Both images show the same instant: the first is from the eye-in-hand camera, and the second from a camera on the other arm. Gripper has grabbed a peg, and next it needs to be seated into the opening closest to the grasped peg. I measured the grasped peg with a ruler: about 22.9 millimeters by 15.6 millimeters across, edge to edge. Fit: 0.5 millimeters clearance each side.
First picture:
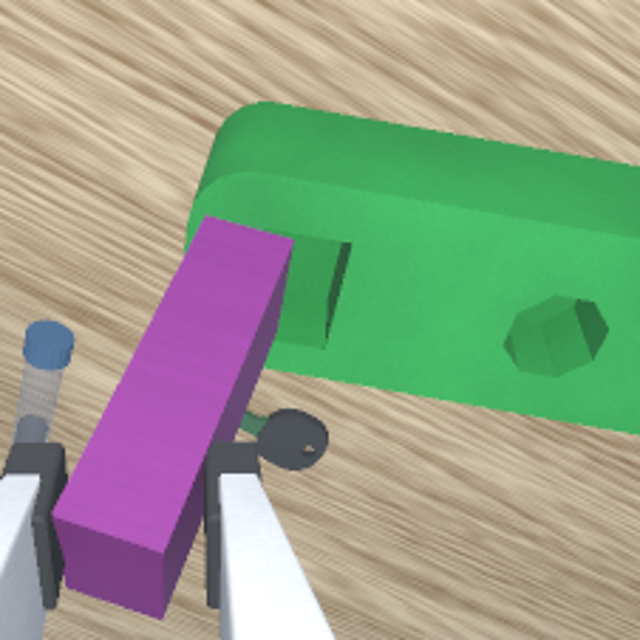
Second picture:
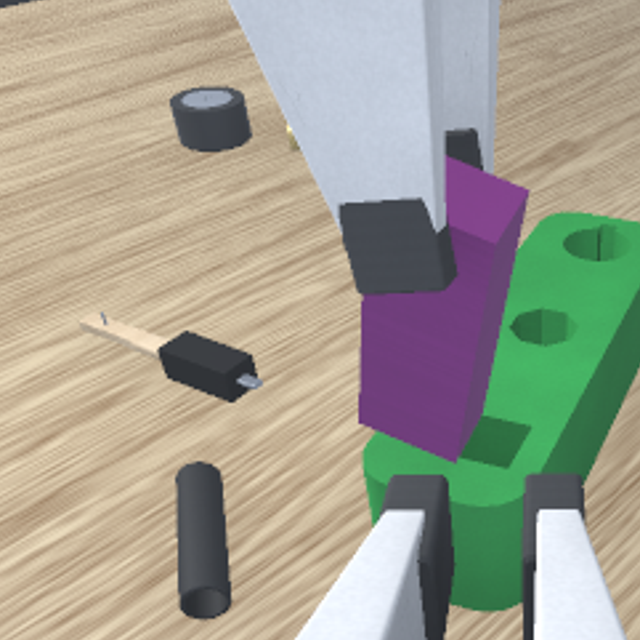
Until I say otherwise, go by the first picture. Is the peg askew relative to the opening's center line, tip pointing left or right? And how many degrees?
10° right

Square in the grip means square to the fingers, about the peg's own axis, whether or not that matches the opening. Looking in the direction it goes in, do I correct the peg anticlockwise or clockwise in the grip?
anticlockwise

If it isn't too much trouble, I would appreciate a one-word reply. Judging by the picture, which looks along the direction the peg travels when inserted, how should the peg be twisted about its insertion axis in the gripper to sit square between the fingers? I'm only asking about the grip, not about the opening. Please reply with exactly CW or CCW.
CCW

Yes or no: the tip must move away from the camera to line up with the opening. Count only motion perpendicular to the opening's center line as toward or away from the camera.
yes

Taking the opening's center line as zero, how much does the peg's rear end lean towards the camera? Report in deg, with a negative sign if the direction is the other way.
-14

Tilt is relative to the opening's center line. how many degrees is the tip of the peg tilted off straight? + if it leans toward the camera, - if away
+14°

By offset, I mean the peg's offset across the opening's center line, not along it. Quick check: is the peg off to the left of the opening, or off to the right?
It's off to the left.

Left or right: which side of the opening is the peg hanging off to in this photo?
left

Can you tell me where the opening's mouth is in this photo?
[295, 291]

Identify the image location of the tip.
[243, 277]

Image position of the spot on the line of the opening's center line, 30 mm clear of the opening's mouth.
[285, 384]

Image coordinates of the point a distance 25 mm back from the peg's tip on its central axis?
[197, 380]

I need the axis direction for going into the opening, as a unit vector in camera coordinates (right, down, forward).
[0.13, -0.68, 0.72]

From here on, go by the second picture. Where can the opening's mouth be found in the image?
[473, 436]

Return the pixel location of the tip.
[421, 418]

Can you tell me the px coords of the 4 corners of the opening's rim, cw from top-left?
[440, 405], [532, 426], [508, 469], [411, 446]

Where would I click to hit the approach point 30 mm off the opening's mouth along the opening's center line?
[466, 325]

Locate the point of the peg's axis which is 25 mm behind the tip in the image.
[431, 340]

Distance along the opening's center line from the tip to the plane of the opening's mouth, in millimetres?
10.8 mm

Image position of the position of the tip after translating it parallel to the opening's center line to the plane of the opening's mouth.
[425, 455]

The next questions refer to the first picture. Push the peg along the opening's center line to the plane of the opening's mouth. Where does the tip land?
[249, 248]

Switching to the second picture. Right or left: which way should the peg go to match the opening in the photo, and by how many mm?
Right, 11.2 mm

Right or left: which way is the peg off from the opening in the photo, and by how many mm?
Left, 11.2 mm
